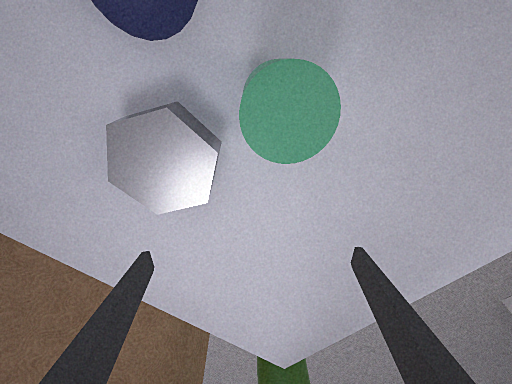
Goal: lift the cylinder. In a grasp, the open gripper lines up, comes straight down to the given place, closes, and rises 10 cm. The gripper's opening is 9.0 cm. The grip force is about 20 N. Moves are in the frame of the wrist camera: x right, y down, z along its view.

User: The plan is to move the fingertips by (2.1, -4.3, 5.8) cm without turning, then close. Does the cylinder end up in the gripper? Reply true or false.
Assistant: false

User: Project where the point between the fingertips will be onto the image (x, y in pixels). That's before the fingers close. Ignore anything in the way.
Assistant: (283, 171)

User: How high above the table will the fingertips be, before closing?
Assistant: 3.5 cm

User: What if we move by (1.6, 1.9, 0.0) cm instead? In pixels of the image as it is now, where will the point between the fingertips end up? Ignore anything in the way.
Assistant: (289, 300)

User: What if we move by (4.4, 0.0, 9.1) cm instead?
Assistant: (307, 226)
